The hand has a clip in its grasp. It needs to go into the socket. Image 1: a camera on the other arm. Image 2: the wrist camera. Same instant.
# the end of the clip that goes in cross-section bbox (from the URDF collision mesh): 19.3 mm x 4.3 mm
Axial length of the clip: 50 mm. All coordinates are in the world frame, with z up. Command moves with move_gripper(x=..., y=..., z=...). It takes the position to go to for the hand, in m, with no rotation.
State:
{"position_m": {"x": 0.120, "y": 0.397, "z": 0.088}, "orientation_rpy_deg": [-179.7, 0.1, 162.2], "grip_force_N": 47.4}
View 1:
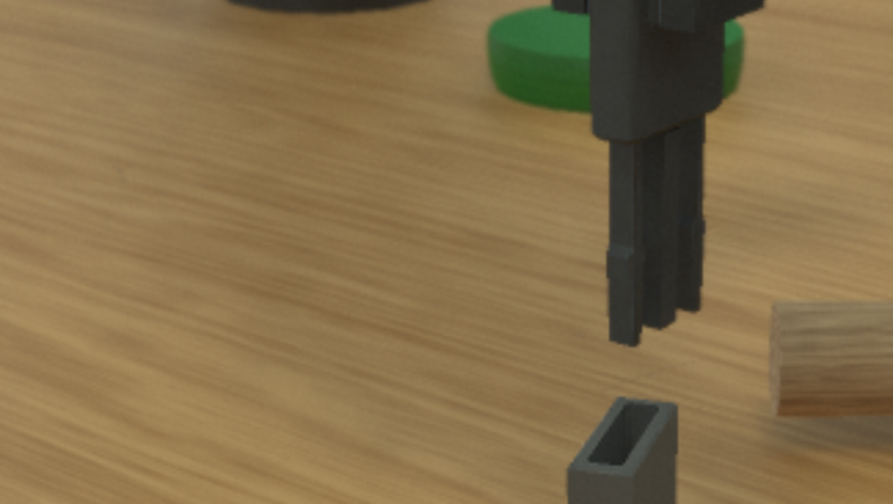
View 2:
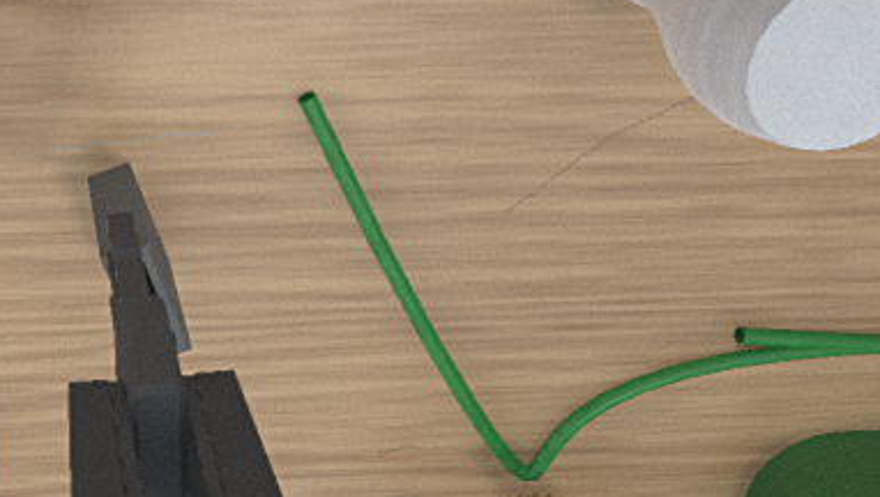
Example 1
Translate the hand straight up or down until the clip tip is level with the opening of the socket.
move_gripper(x=0.120, y=0.397, z=0.079)
